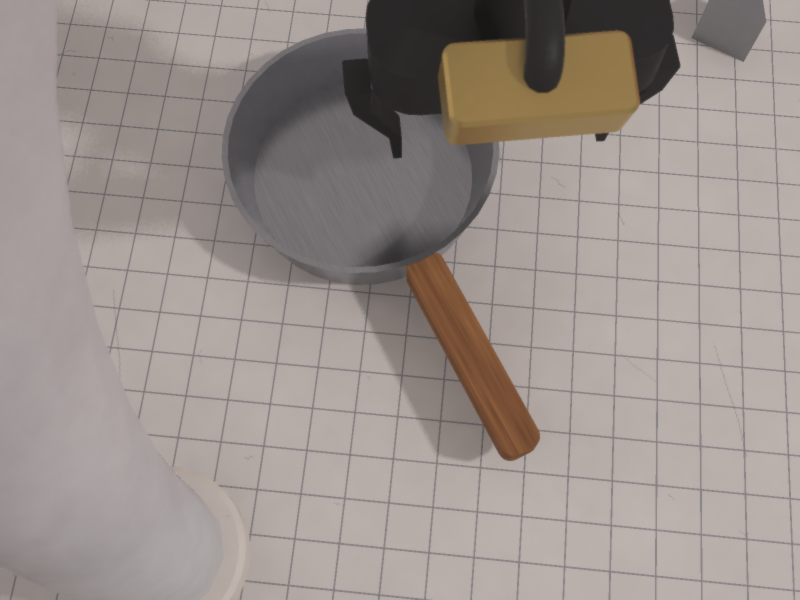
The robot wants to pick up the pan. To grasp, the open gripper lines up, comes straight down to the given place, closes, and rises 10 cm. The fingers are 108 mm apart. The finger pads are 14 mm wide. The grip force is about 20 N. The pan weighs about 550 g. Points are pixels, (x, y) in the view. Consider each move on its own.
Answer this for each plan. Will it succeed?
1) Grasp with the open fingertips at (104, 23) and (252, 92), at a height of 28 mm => No
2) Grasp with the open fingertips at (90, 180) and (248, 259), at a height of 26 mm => No
